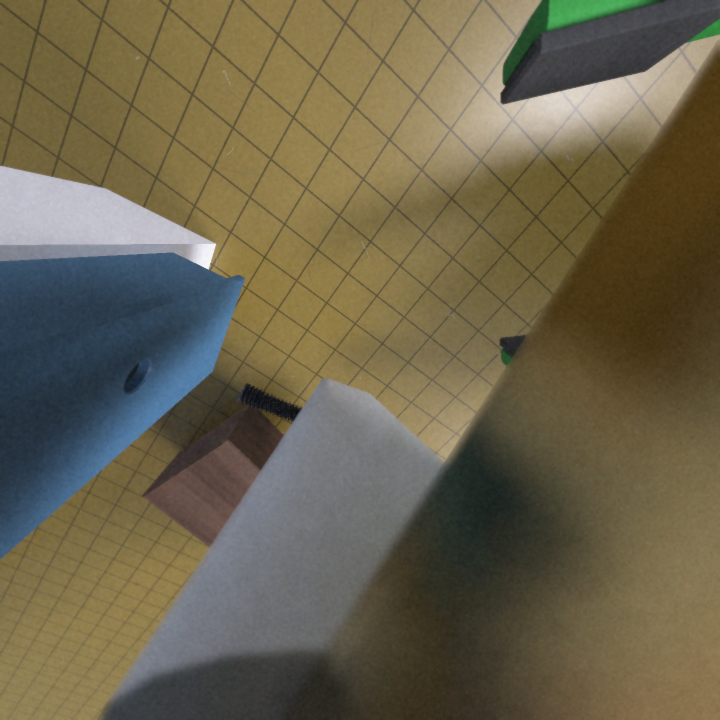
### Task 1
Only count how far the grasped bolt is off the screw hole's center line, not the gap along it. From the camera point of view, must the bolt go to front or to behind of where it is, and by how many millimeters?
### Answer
To front, 13.3 mm
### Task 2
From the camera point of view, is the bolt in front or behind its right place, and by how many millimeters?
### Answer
Behind, 13.3 mm
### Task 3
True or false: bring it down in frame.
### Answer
True
